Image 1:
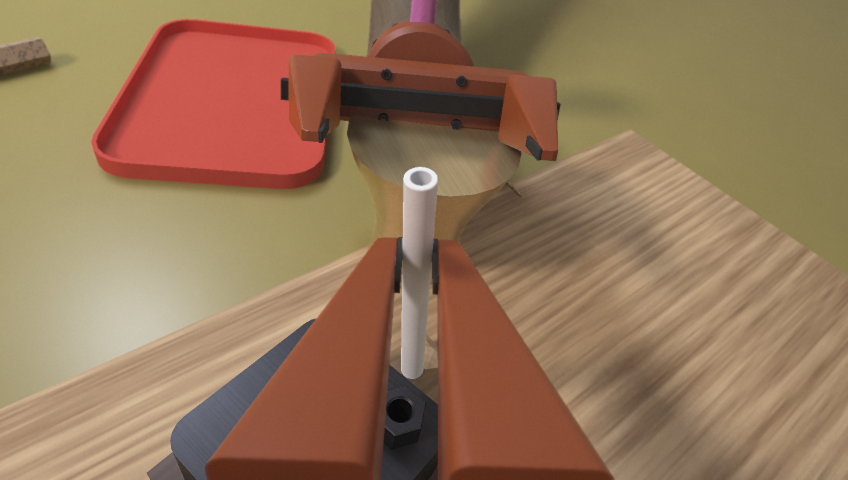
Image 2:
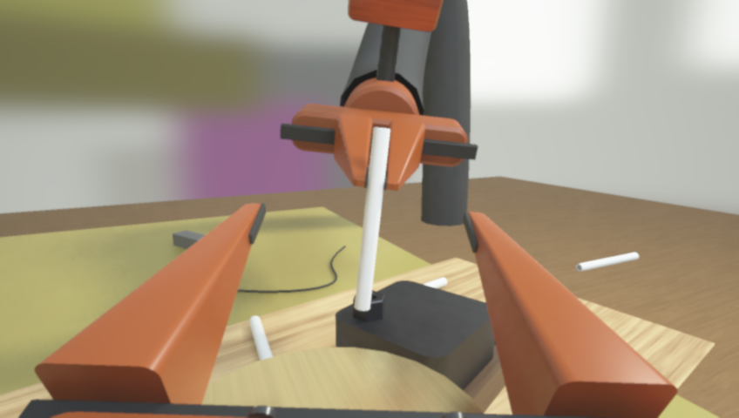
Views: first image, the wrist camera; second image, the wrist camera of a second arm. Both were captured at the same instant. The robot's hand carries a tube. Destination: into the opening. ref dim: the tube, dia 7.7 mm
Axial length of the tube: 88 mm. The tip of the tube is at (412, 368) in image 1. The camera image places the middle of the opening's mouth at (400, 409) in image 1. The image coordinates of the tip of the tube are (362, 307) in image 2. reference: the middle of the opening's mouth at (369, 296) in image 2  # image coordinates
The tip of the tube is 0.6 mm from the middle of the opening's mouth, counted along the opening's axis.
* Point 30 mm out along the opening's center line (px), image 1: (412, 359)
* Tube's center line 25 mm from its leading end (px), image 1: (414, 329)
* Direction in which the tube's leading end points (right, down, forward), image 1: [-0.04, 0.66, 0.75]
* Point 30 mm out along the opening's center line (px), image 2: (369, 242)
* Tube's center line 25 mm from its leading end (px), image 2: (367, 259)
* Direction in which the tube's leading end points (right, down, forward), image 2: [-0.11, 0.98, 0.16]
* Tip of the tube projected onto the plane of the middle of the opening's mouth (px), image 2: (362, 308)
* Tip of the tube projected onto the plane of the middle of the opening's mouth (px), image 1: (412, 369)

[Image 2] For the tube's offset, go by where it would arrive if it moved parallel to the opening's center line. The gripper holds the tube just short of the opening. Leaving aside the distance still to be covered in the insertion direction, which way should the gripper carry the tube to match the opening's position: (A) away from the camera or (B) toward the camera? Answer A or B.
A

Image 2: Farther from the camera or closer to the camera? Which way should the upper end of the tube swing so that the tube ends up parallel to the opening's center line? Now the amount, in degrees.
3.0 deg closer

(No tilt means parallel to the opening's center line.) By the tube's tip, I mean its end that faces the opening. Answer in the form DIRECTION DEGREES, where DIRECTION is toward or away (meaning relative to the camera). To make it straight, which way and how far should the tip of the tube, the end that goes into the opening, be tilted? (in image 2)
away 3.0

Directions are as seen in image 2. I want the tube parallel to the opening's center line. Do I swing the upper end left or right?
Left

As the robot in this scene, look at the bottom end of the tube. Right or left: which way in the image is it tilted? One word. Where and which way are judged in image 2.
left

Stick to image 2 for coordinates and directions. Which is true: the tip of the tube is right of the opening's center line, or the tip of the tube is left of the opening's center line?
Left
